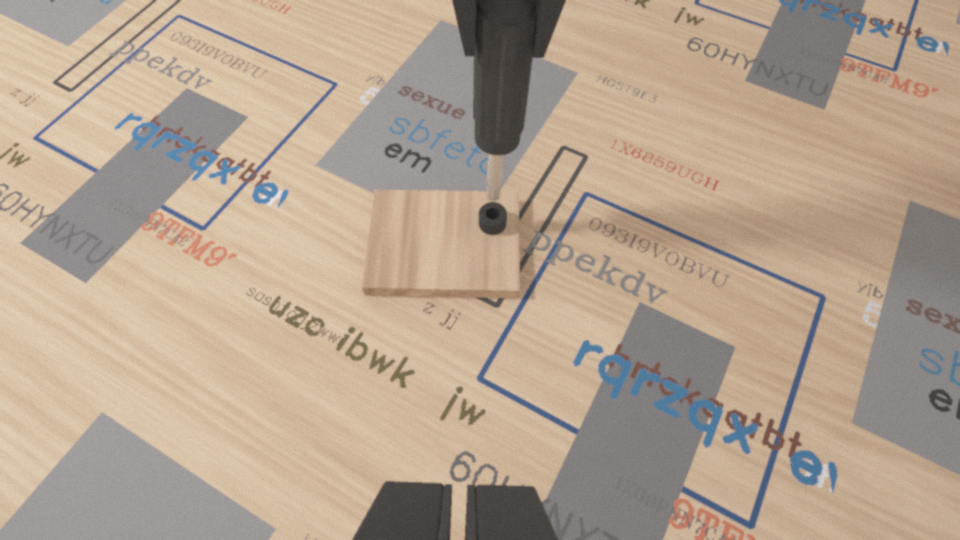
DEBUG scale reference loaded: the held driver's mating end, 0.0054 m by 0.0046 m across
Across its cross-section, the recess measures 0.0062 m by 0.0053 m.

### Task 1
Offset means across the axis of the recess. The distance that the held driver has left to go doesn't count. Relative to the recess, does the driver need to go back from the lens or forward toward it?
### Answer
Forward toward the lens, 3.5 mm.
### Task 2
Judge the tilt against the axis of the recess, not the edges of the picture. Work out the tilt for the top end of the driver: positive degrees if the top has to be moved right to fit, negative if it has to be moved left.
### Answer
-2°
